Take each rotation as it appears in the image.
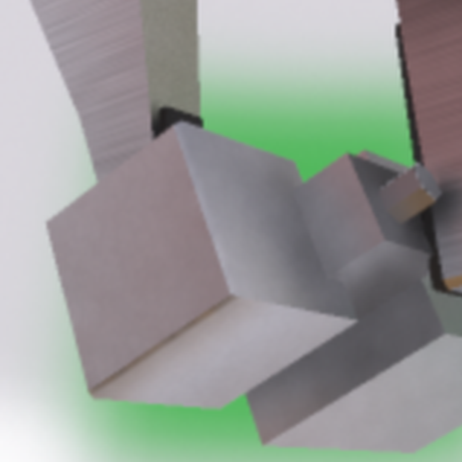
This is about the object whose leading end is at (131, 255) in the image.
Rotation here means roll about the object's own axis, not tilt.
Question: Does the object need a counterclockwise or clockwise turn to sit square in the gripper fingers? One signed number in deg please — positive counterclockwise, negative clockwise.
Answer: -18
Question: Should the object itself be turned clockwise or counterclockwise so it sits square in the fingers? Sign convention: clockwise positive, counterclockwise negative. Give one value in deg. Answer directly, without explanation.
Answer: +18
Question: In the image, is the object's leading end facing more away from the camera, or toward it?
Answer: toward
